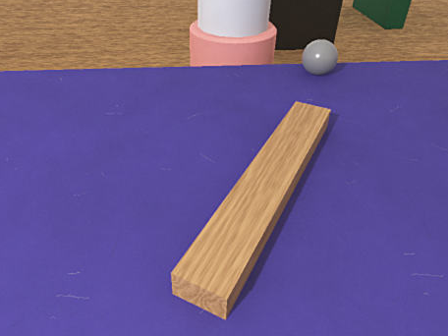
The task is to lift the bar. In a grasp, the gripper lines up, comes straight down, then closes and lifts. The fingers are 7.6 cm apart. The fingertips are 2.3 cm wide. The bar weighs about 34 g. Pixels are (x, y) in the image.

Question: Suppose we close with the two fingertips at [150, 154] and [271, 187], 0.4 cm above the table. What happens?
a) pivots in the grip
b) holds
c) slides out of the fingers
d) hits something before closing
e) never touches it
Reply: d
